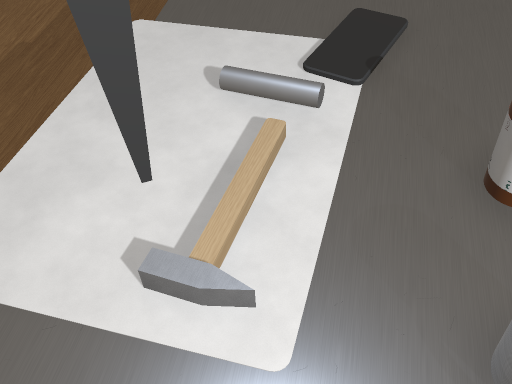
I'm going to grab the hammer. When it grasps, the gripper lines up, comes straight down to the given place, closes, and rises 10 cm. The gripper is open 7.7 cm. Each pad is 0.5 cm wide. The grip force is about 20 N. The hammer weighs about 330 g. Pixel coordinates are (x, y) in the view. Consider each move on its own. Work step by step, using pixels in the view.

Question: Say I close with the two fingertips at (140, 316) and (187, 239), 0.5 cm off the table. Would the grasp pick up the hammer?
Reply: Way in: clear.
The fingers overlap it by 1.8 cm from their tips.
Width at the pads: 2.2 cm
Once gripped, the pads press on it head-on.
Weight: about 330 g
Center of mass: (196, 267), 2.6 cm horizontally from the middle of where it's gripped
The pads can hold that.
Answer: Yes.

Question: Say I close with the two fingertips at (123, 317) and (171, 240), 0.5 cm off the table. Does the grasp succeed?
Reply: Way in: clear.
The fingers overlap it by 1.8 cm from their tips.
Width at the pads: 2.2 cm
Once gripped, the pads press on it head-on.
Weight: about 330 g
Center of mass: (196, 267), 3.7 cm horizontally from the middle of where it's gripped
The pads can hold that.
Answer: Yes
